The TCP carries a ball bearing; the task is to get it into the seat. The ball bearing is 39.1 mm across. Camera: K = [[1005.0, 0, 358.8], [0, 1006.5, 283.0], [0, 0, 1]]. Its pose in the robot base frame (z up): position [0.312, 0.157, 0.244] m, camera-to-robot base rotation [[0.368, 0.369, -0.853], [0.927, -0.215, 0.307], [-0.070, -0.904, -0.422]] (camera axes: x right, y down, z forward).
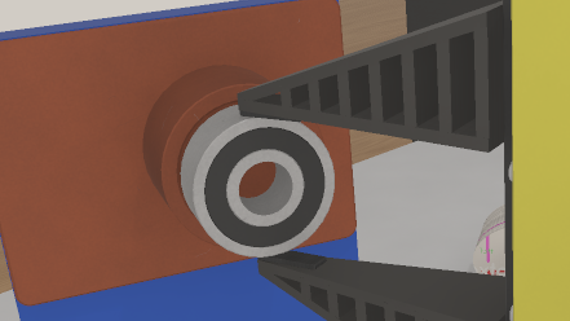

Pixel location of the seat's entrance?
[246, 169]
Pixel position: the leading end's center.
[250, 172]
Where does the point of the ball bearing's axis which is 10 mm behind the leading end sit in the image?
[260, 182]
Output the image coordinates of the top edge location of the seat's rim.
[243, 102]
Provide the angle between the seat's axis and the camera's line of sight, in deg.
22.4
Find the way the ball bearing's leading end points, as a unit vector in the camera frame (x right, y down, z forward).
[-0.36, -0.37, 0.86]
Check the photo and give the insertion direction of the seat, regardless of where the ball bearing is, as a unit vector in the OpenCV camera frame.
[-0.37, -0.37, 0.85]
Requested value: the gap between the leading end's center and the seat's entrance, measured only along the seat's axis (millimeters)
11
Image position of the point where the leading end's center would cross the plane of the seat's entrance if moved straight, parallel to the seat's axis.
[239, 161]
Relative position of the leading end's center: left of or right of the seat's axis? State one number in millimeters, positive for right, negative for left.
-2
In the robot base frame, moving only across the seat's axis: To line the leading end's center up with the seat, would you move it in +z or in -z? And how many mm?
3 mm -z
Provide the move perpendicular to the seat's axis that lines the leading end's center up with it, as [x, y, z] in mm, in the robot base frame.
[0.0, 1.9, -2.7]
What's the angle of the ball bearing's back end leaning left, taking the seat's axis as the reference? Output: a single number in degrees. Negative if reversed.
+0.6
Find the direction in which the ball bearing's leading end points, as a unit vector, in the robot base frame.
[-1.00, 0.01, 0.00]
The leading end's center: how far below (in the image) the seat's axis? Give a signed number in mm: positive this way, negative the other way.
-3
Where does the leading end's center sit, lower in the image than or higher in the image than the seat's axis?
higher
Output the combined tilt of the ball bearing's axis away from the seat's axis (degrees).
0.6
